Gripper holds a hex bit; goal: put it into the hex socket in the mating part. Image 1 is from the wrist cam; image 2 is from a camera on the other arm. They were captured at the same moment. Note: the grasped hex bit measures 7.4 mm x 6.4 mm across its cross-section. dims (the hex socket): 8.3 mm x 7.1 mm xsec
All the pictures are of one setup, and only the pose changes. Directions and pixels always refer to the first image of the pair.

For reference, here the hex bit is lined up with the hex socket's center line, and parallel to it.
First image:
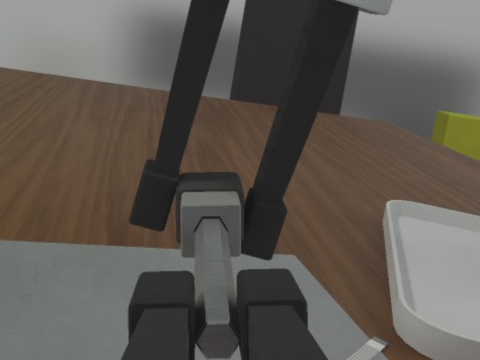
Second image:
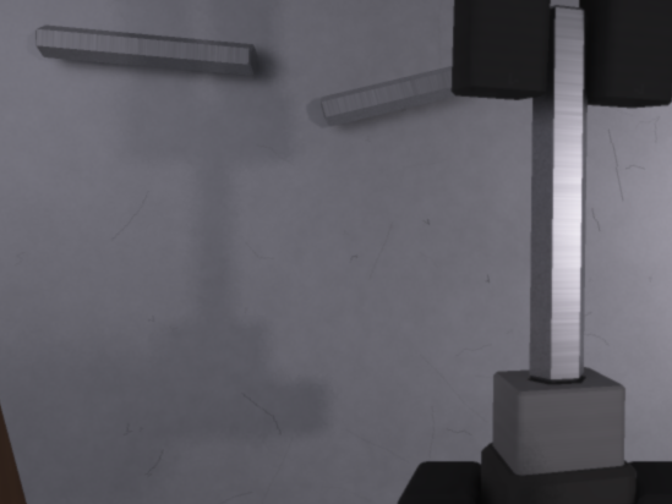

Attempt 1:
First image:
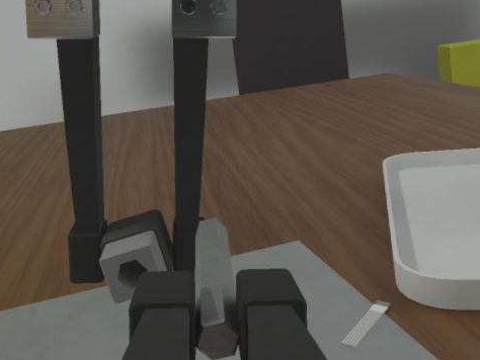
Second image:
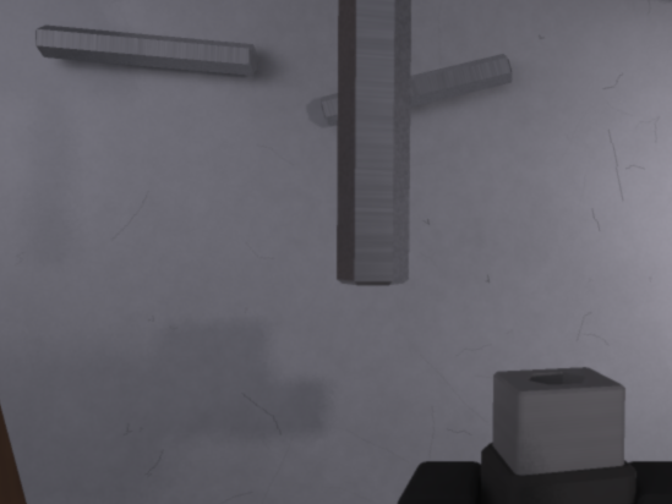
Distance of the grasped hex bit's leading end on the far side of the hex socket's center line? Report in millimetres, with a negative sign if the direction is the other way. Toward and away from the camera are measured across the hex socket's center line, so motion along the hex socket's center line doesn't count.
-18.2

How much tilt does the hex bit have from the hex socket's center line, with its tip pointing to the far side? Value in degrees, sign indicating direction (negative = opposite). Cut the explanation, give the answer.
0
